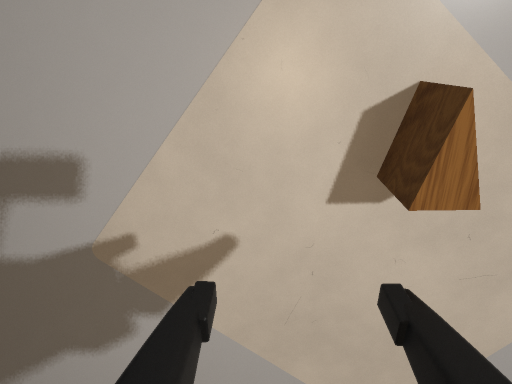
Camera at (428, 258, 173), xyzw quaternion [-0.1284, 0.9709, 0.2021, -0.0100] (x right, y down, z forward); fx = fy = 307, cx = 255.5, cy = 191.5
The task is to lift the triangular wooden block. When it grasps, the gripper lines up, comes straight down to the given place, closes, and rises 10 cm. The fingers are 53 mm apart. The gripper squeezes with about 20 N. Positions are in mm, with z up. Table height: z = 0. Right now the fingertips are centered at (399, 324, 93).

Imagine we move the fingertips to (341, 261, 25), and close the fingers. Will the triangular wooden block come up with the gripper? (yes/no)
yes
